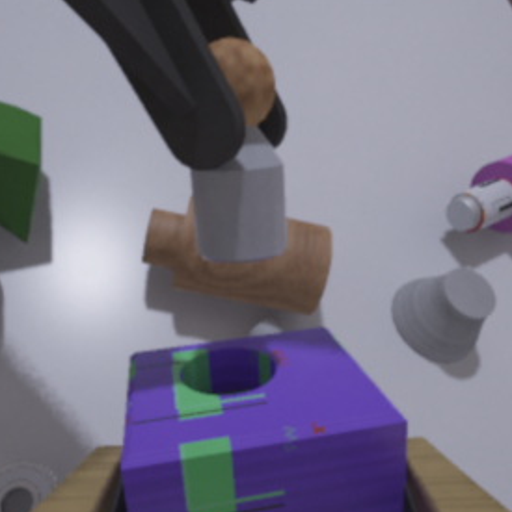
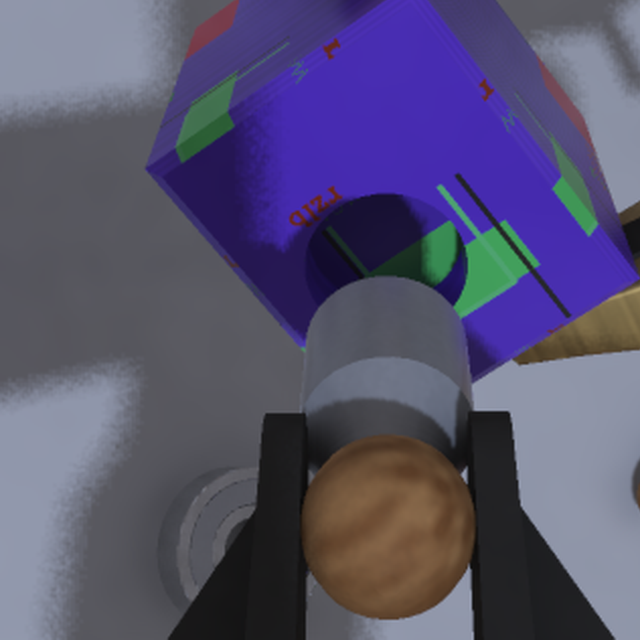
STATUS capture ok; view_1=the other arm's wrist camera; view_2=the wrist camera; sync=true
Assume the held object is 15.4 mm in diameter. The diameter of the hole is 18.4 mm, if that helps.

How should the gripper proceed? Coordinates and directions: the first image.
Shift the held object 4.1 mm to the left and 2.1 mm further from the camera. Then push it straight in.
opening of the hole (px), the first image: (228, 369)
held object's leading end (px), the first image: (242, 250)
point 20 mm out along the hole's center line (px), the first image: (220, 269)
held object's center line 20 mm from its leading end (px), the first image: (234, 129)
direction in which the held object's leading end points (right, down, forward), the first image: [0.06, 0.95, 0.30]
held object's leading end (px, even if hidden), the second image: (386, 344)
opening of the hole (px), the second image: (386, 267)
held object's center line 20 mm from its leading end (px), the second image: (387, 474)
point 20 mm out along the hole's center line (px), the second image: (387, 365)
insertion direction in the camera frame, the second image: [0.00, -0.34, 0.94]
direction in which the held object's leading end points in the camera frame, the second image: [0.00, -0.34, 0.94]
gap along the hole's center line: 23.7 mm
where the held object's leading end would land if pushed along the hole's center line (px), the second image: (384, 230)
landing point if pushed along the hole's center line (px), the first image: (250, 373)
